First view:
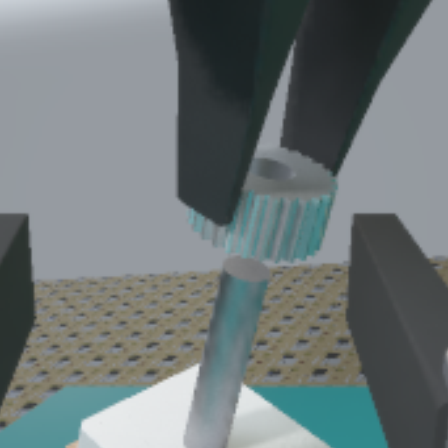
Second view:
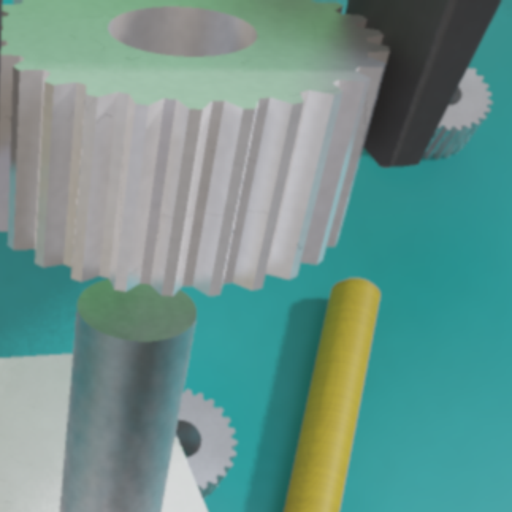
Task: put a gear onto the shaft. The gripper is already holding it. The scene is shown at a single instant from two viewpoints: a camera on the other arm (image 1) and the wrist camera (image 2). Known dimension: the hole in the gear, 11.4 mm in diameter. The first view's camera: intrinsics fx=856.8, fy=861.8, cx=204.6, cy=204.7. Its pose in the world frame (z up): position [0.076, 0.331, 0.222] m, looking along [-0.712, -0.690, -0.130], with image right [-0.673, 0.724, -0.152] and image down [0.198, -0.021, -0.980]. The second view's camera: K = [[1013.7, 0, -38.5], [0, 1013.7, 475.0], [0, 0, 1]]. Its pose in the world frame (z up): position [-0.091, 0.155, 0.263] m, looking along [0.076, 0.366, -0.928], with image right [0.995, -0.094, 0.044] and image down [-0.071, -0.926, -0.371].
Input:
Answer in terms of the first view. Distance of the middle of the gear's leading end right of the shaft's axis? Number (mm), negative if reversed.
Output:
-0.4
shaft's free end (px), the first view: [246, 268]
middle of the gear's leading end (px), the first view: [254, 227]
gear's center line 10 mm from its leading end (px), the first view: [264, 186]
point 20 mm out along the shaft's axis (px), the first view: [265, 189]
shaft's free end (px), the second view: [136, 307]
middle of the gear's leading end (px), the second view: [158, 201]
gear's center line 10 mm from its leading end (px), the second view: [174, 86]
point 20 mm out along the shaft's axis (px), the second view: [164, 95]
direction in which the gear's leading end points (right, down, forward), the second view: [0.00, 0.74, 0.67]
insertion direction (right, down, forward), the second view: [0.00, 0.74, 0.67]
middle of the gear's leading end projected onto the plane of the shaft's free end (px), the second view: [143, 307]
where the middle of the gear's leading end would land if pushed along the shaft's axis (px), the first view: [244, 269]
